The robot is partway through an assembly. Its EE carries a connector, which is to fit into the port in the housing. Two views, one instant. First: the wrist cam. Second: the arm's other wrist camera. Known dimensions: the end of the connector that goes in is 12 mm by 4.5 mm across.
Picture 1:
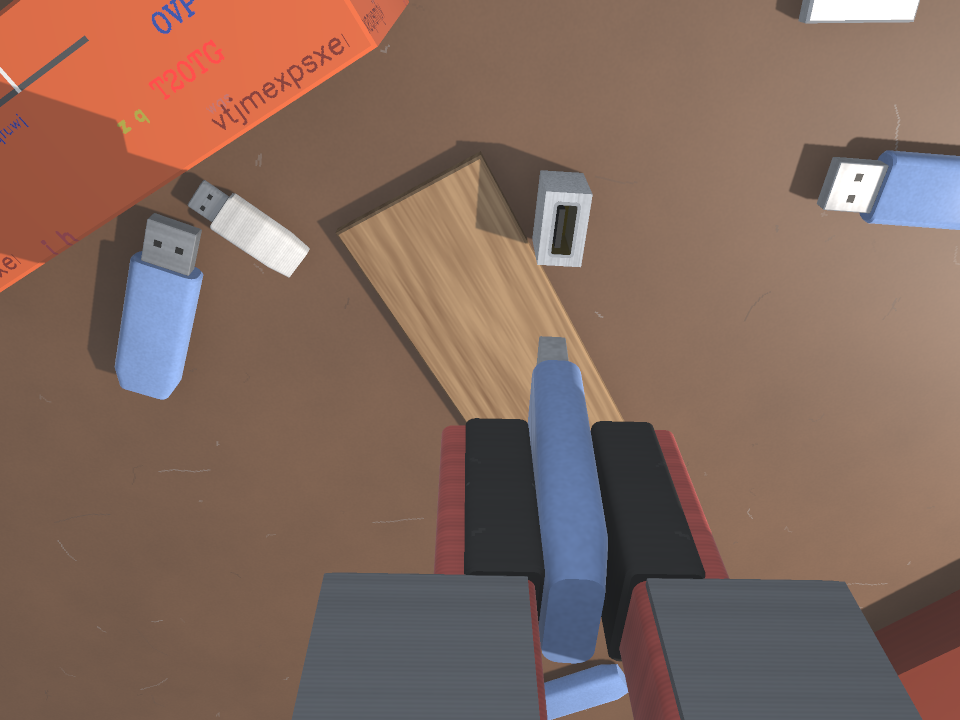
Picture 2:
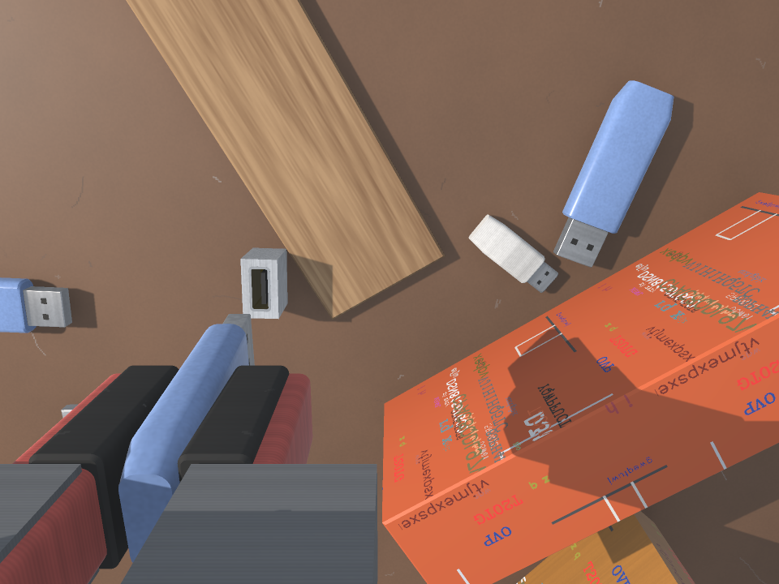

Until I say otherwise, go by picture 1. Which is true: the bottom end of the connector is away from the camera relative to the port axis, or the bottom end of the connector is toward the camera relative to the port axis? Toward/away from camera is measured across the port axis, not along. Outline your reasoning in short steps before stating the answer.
Picture 1: leading end at [549, 366], port at [564, 230]
Picture 2: leading end at [241, 341], port at [259, 289]
Let g be the gap along the axis, d the offset away from picture 1's camera, and s the offset to the right in picture 1
s ≈ -9.0 mm
In picture 1 it looks 21.4 mm out along the axis: 0.39 g + 0.92 d + 0.06 s = 21.4
In picture 2 it looks 10.5 mm out along the axis: 0.35 g - 0.51 d + 0.79 s = 10.5
Solving: g = 52.6 mm, d = 1.6 mm
So: Away
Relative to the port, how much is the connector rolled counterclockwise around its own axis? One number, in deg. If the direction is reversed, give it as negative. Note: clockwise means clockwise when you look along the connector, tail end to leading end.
2
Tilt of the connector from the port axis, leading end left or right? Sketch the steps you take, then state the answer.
Leading end at [549, 366]
50 mm back along its center line: [570, 596]
If it were straight, that would be at [591, 607]
The difference has a component of 17.7 px left
At about 8.91 px/mm, that's 17.7 / 8.91 = 2.0 mm
Its tail end leans asin(2.0 / 50) = 2° that way, so its leading end points right
So: Right
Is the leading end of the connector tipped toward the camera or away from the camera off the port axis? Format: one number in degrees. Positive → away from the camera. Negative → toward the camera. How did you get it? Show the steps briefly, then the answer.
If it were straight, the connector would be seen about 34° from end-on
It's seen about 31° from end-on
Its tail end leans 34 - 31 = 3° toward the camera, so its leading end points away from the camera
So: 3
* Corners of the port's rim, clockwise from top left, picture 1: [557, 204], [577, 206], [570, 255], [550, 254]
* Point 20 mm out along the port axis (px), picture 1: [574, 266]
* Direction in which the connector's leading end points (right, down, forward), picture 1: [0.04, -0.51, 0.86]
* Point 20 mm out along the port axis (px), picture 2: [243, 310]
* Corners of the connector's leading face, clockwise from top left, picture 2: [228, 313], [250, 313], [255, 367], [233, 367]
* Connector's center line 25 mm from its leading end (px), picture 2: [211, 401]
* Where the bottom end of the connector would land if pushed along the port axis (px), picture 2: [286, 276]
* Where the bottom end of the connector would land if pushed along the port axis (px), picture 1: [528, 245]
